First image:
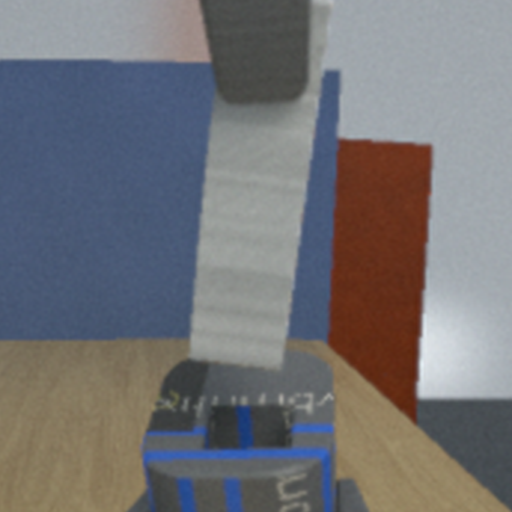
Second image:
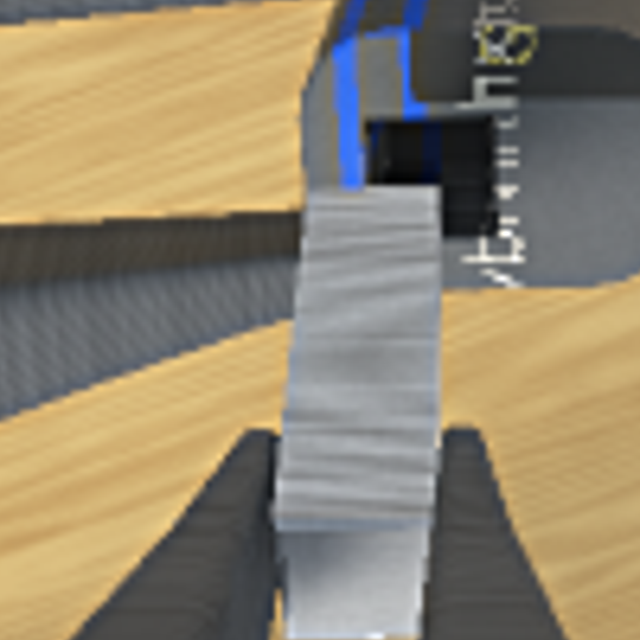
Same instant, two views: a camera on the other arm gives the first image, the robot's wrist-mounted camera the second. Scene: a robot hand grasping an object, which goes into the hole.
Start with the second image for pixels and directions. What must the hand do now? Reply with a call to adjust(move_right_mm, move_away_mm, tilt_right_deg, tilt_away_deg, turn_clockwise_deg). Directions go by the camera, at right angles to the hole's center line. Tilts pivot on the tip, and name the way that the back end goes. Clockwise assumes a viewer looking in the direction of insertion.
adjust(3.8, -0.9, -4, -9, -1)
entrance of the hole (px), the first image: (249, 424)
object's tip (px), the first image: (239, 349)
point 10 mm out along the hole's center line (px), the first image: (243, 356)
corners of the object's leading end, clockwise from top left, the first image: (206, 328), (281, 338), (275, 371), (194, 360)
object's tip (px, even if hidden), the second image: (376, 239)
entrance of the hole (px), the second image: (432, 179)
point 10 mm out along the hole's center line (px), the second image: (425, 223)
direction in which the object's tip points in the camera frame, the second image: [-0.08, -0.54, 0.84]
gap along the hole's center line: 13.0 mm
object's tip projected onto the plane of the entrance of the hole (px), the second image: (388, 181)
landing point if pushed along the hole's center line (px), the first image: (247, 440)
